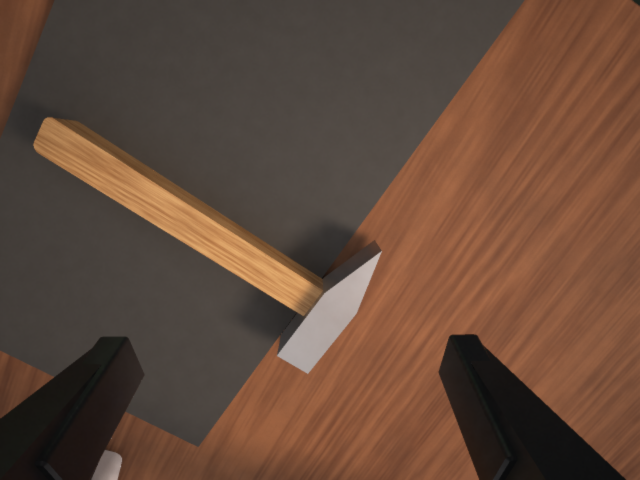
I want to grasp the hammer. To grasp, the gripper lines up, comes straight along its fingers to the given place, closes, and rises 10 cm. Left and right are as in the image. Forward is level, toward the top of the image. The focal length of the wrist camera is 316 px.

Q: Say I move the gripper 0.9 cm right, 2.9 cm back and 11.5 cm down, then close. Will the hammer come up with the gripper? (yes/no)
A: no

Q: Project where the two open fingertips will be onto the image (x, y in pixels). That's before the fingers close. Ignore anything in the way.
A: (255, 284) and (384, 283)

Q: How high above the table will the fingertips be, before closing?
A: 1.6 cm
